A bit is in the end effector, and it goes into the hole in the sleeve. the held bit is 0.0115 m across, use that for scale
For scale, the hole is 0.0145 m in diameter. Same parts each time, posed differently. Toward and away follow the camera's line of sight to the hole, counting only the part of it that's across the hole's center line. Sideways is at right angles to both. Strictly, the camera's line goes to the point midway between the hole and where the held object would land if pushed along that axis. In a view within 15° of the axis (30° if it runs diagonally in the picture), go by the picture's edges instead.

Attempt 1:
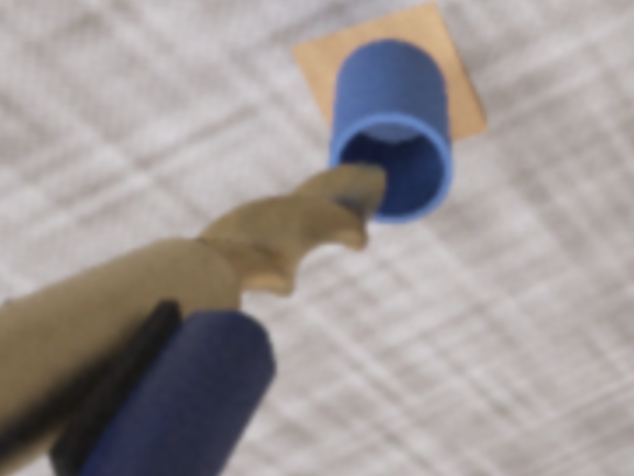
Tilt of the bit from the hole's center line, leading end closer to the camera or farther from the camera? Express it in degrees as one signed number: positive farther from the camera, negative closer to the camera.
+16

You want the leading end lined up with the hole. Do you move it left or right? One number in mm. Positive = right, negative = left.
+4

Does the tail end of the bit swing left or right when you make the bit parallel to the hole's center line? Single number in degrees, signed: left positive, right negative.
-15

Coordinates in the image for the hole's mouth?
[391, 170]

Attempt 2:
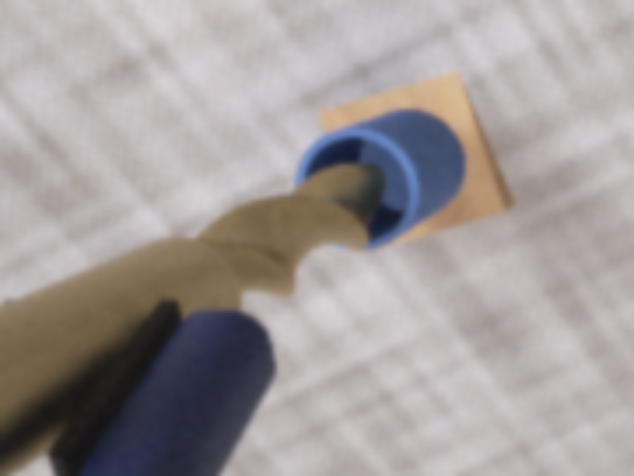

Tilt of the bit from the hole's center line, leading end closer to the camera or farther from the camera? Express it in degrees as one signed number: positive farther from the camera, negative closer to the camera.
0

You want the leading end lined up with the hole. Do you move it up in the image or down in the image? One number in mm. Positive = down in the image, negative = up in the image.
-2

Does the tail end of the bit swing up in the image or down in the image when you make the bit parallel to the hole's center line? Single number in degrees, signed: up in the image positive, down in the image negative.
0

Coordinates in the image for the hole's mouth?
[356, 190]

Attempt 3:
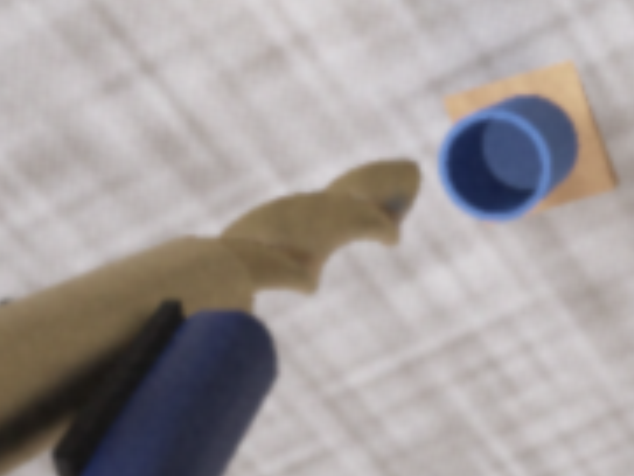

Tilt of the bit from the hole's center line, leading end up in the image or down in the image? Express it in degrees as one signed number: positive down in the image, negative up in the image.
-1

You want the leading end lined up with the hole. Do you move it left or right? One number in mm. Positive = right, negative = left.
+9

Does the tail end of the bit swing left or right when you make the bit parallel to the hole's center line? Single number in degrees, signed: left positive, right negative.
-3

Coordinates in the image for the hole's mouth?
[494, 166]

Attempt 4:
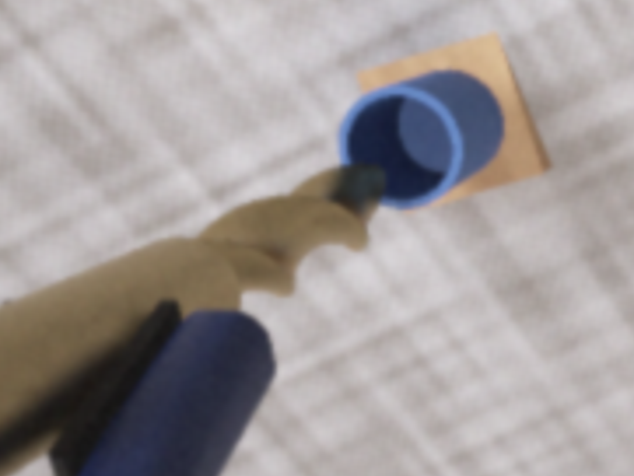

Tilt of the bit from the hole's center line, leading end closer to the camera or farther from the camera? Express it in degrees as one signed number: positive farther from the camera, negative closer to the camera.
0

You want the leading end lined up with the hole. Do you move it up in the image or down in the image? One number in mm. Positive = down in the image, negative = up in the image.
-4

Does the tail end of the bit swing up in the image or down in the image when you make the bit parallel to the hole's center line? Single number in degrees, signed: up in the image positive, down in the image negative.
0

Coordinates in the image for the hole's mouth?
[399, 148]

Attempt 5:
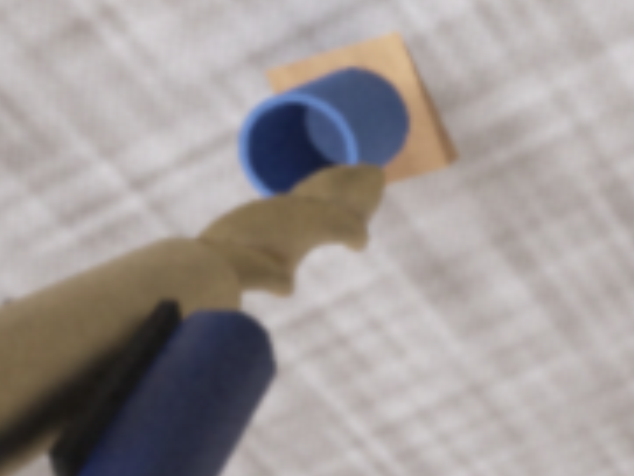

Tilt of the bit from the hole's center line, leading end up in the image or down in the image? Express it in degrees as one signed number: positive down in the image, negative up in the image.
+3

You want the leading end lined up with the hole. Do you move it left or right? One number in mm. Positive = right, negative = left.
-12

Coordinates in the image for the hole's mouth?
[297, 152]

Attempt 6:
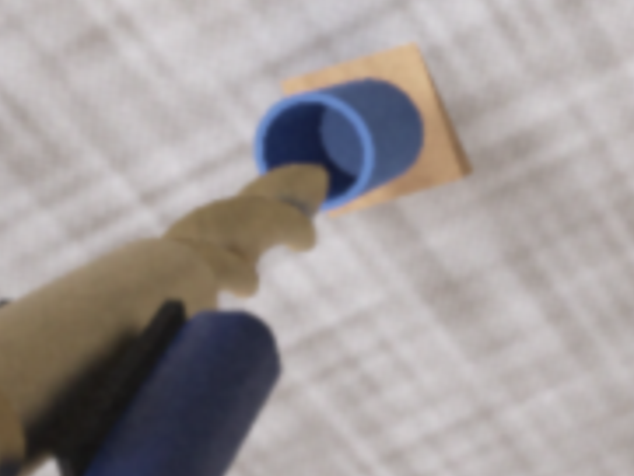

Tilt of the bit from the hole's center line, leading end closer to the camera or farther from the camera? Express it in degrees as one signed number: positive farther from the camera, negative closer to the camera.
+5

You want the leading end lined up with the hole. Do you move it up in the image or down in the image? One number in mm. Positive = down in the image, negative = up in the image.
-6

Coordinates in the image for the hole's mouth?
[313, 152]

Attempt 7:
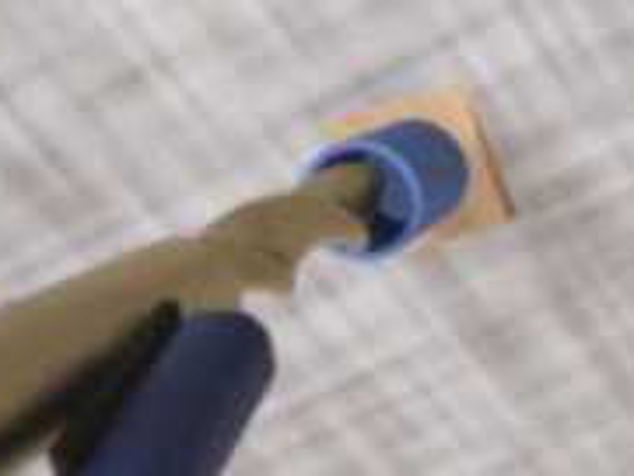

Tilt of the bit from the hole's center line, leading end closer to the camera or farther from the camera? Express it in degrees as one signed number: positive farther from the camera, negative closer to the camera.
0

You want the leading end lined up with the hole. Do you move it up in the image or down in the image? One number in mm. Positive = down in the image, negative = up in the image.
0

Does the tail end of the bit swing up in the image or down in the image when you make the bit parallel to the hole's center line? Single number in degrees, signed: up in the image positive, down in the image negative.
0

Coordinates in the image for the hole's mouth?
[360, 201]

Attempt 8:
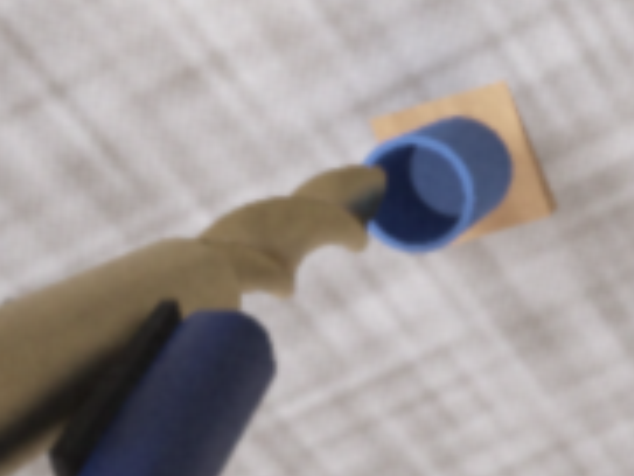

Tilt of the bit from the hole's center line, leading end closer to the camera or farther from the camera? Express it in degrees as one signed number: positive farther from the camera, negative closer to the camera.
0

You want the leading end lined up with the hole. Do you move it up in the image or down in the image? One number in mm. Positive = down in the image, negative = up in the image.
+3

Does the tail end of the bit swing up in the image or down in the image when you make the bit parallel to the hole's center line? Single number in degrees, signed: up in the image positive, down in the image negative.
0

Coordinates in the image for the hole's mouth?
[414, 195]
